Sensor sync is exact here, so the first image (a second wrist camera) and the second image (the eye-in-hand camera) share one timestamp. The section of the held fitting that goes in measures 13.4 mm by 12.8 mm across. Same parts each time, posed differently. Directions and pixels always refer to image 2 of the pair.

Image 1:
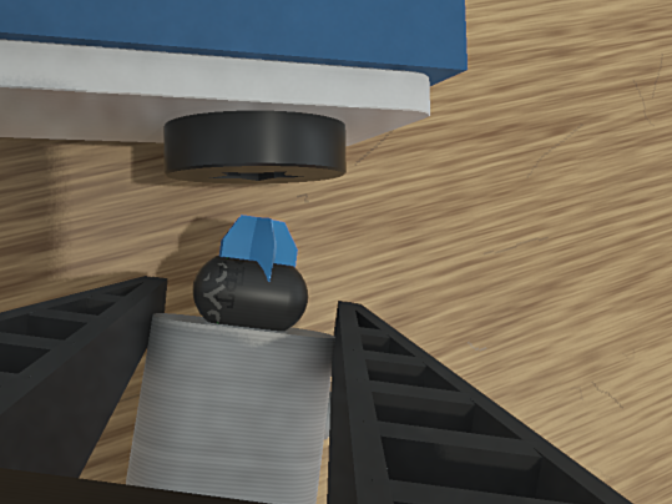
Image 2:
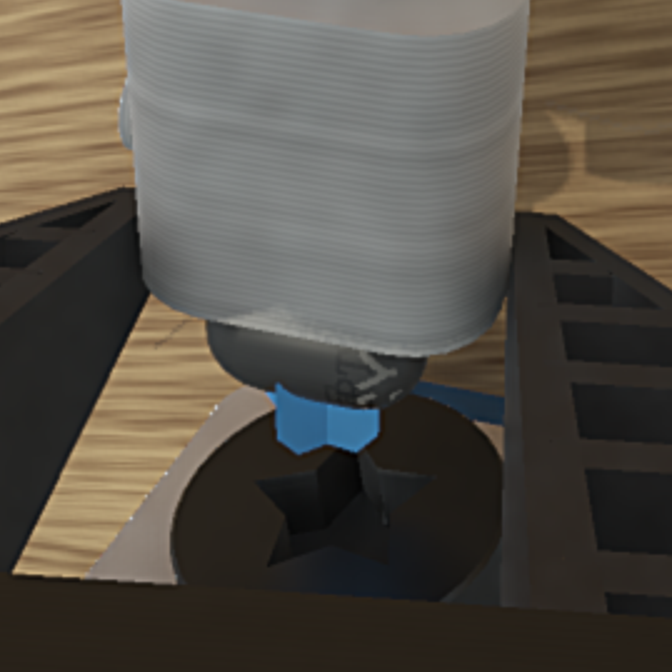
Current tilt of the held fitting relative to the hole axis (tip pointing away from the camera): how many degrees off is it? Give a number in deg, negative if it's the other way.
5

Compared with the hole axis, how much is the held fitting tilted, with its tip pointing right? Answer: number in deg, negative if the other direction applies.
-7

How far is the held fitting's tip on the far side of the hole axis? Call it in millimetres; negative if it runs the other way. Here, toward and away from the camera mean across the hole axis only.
2

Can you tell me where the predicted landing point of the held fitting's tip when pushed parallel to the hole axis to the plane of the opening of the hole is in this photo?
(337, 484)

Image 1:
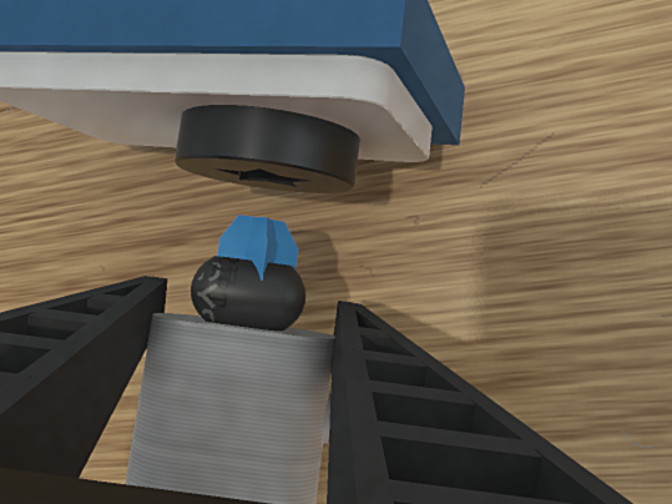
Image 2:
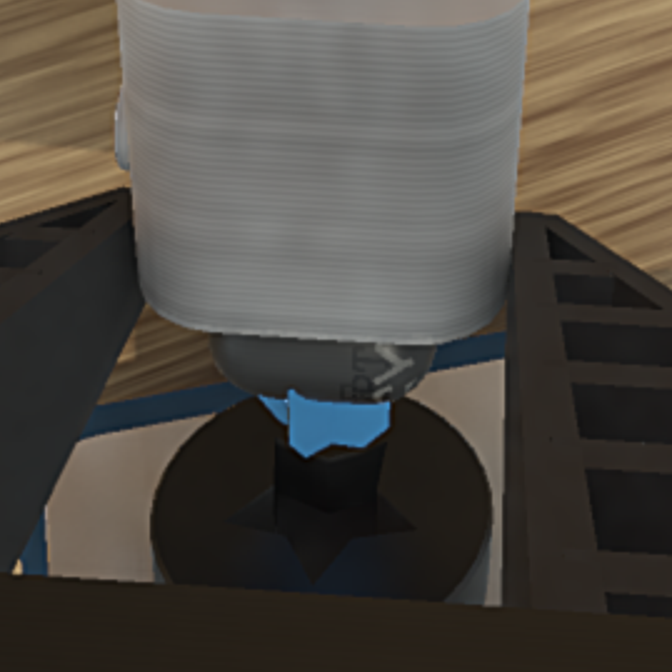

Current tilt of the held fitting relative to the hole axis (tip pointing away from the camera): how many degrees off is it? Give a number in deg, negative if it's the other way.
0

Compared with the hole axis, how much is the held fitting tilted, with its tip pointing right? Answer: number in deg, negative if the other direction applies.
0

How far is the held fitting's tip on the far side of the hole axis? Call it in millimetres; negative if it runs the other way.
2

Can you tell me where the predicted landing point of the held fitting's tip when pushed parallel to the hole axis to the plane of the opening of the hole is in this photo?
(327, 478)

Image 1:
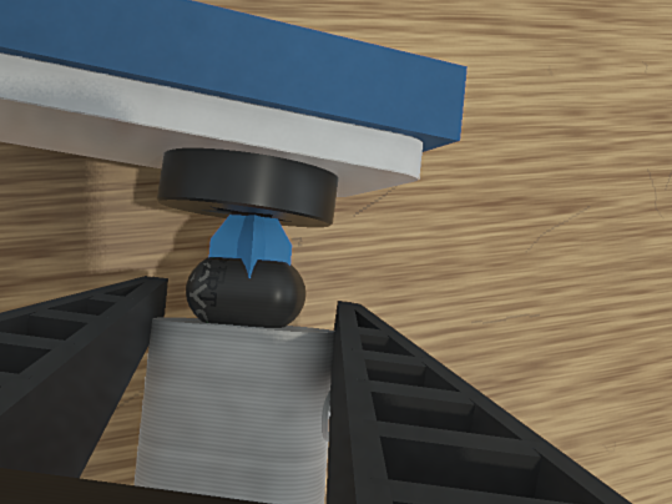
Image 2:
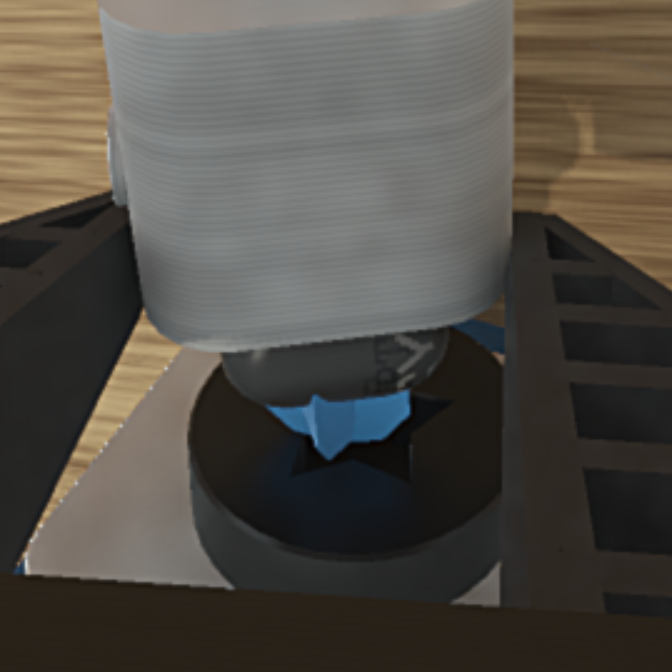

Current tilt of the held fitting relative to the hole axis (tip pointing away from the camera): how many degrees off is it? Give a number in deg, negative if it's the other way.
0

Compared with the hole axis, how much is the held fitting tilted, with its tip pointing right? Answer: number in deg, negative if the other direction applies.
3

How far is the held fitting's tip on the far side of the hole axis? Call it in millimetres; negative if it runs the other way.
-1

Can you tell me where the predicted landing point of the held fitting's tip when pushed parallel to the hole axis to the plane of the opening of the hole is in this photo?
(340, 426)
